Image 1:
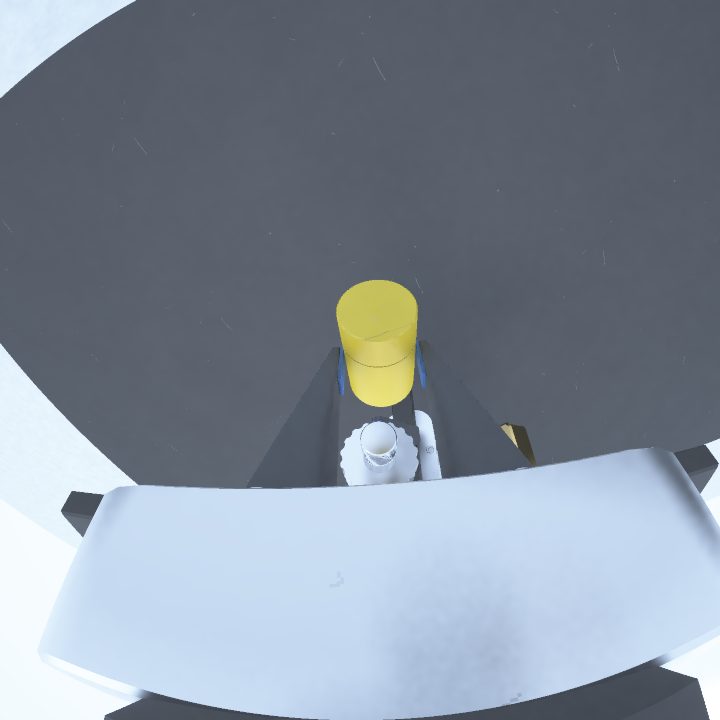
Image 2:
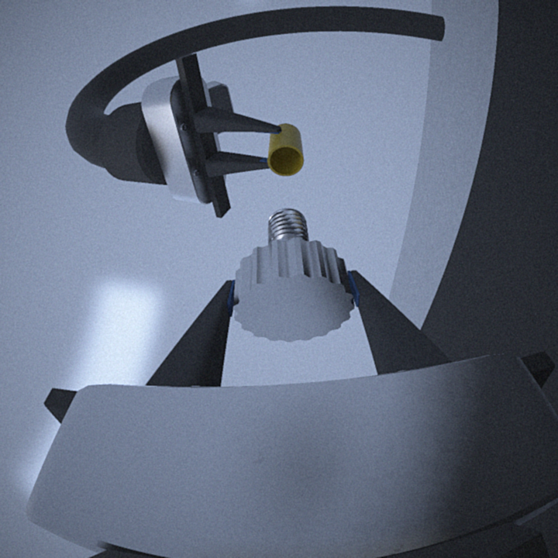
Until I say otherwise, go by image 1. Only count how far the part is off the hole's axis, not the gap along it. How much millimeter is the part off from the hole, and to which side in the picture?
2.9 mm to the left
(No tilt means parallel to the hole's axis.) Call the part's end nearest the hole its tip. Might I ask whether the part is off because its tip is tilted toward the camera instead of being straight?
Yes
